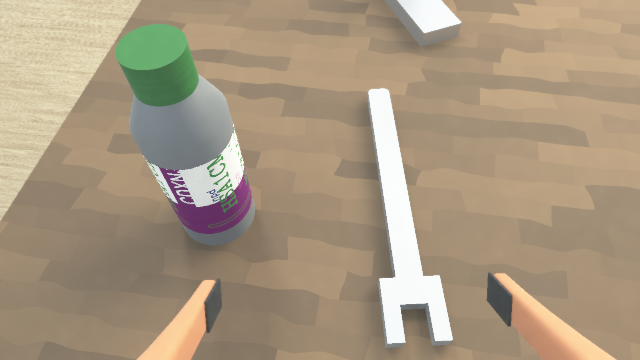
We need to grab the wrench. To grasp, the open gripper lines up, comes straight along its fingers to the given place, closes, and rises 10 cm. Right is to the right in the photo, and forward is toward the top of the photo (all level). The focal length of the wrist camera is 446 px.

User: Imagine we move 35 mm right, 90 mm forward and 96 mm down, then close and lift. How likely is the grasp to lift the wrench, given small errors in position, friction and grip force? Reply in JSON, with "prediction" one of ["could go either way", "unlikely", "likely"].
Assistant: {"prediction": "could go either way"}
